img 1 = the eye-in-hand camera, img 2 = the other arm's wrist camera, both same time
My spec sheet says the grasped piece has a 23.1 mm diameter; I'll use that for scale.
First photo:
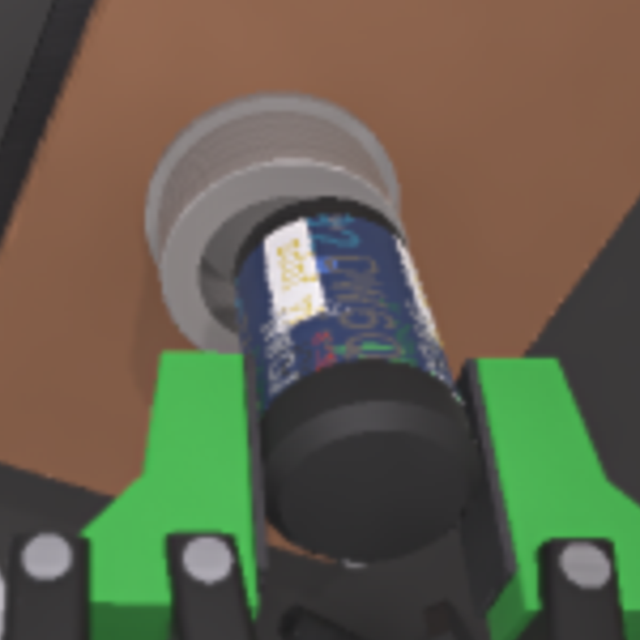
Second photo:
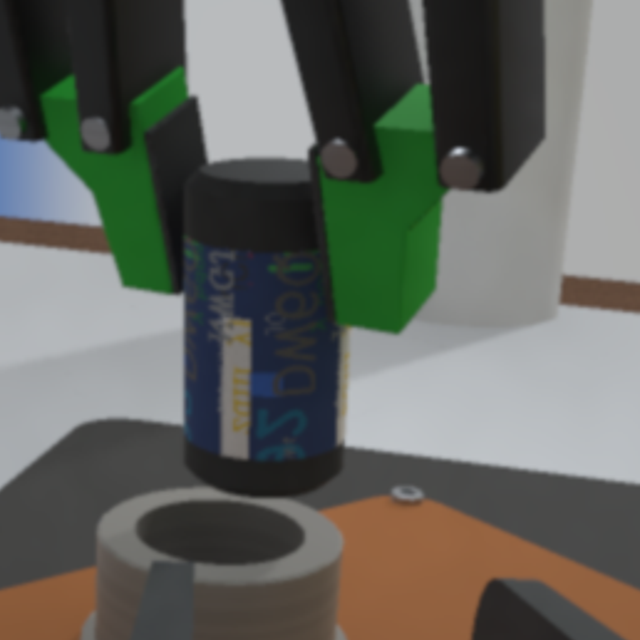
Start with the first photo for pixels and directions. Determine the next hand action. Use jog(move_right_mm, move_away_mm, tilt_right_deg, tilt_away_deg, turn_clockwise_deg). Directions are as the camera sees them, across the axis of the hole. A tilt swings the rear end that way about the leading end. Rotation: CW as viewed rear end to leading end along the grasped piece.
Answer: jog(-4.8, 4.9, 1, -3, 0)
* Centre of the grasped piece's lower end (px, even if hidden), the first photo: (318, 264)
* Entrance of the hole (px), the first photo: (284, 273)
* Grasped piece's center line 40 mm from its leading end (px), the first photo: (366, 472)
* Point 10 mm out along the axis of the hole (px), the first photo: (292, 311)
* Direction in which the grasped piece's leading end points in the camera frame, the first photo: [0.01, -0.59, 0.80]
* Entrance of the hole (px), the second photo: (220, 530)
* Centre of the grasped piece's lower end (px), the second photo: (263, 472)
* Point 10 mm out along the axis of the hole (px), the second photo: (223, 464)
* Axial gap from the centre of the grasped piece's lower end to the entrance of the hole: 0.78 cm
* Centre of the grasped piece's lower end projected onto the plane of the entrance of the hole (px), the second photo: (260, 522)
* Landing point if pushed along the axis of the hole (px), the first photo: (310, 236)
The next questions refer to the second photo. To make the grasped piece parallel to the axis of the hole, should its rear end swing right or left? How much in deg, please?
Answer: Right, 2°
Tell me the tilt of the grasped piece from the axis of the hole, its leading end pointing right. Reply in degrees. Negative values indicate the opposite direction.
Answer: 2
